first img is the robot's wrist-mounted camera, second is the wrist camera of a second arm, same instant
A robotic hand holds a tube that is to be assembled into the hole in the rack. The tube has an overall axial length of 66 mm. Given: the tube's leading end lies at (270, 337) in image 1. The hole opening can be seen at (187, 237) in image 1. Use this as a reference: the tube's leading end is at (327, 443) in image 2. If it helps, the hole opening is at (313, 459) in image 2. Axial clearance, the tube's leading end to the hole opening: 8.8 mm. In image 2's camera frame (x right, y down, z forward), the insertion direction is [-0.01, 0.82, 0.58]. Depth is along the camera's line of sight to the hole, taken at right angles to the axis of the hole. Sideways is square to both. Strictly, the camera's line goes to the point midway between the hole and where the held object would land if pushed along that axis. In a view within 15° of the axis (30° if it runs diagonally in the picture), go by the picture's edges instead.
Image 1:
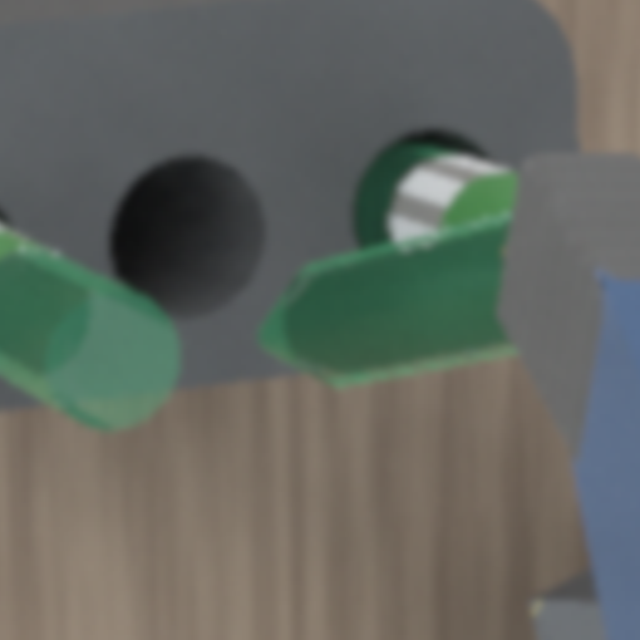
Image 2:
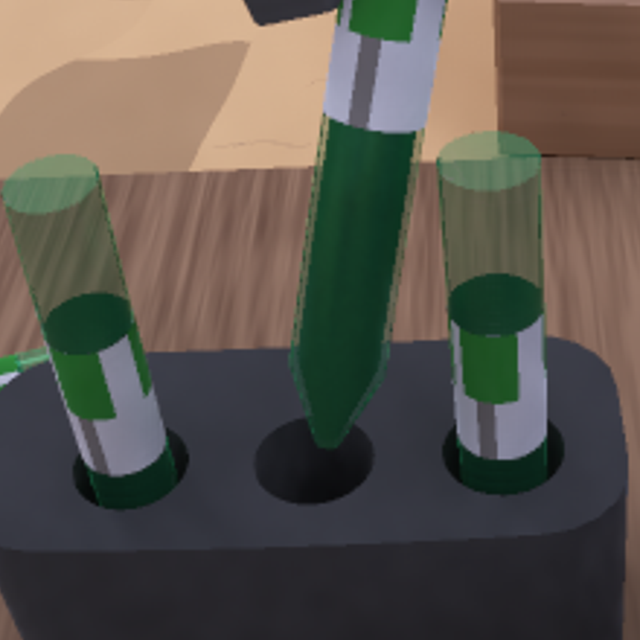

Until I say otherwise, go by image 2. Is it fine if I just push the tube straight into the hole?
Not yet. Swing the tube's rear end 15.3° to the left and 14.6° toward the viewer, pivoting on its tip. Move the tube 2 mm to the left and 7 mm away from the viewer. Then push it straight in.
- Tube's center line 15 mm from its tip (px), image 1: (393, 310)
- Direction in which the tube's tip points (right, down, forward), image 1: [-0.38, 0.14, 0.92]
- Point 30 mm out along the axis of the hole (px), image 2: (273, 229)
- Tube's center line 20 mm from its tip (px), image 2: (353, 251)
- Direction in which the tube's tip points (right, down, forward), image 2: [-0.19, 0.94, 0.29]
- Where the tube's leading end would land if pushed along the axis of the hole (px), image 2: (337, 503)
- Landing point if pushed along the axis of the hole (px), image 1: (224, 315)
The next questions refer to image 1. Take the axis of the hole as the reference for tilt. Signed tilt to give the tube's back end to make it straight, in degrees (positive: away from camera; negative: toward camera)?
-3.2°
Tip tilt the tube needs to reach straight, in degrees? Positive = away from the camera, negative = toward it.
+3.2°
